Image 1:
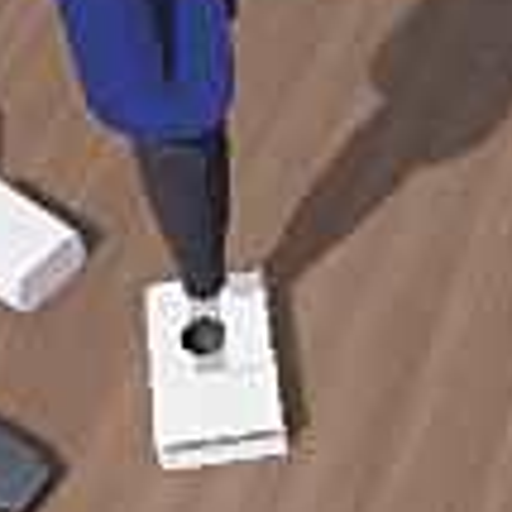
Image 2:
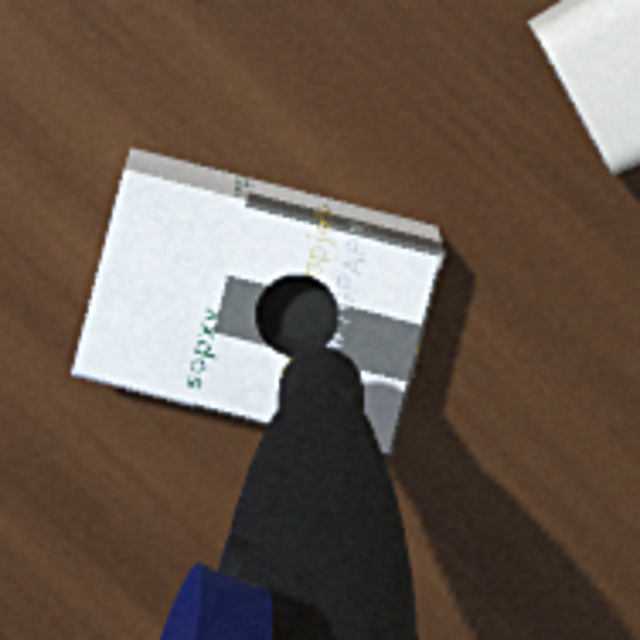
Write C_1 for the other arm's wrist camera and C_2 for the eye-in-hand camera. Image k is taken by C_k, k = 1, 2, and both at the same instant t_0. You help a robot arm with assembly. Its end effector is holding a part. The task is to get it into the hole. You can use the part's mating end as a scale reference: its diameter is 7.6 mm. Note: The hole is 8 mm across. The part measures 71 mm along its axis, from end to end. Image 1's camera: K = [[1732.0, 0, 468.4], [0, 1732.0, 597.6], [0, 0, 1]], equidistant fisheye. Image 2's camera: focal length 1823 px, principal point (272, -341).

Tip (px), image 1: (204, 282)
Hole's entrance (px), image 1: (203, 336)
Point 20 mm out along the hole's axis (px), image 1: (186, 263)
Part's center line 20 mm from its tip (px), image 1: (191, 206)
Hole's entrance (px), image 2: (297, 315)
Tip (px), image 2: (321, 387)
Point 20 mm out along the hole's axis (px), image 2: (300, 399)
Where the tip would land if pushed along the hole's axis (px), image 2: (318, 341)
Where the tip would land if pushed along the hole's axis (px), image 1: (213, 321)
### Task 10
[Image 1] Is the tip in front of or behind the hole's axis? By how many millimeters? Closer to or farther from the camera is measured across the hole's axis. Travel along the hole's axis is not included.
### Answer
2 mm behind
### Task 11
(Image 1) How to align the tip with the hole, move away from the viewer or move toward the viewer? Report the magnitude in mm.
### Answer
2 mm toward
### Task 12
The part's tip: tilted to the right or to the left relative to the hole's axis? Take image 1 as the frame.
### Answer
Left
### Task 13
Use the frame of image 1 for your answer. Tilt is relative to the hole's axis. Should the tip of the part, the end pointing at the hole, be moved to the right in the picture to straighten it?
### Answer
Yes
